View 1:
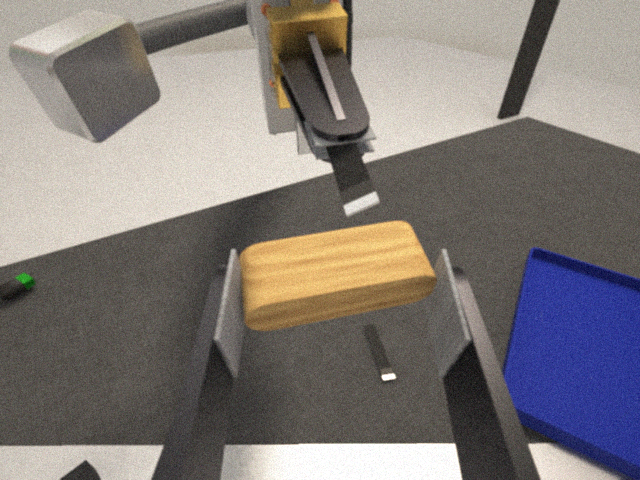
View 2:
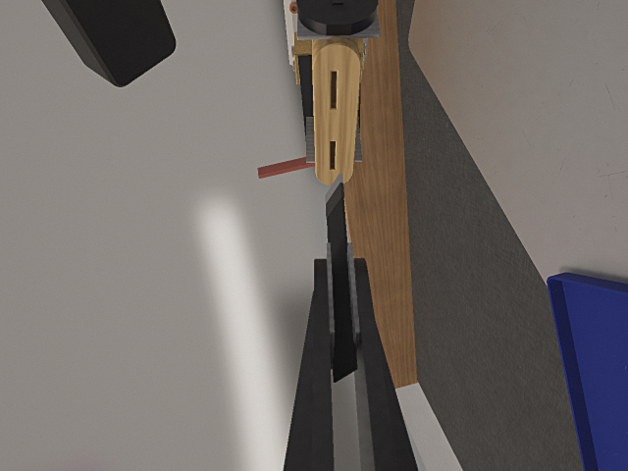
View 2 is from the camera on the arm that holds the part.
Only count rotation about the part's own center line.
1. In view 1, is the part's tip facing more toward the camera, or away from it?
Toward
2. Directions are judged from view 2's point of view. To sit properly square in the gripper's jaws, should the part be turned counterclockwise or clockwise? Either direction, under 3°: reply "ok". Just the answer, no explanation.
Counterclockwise
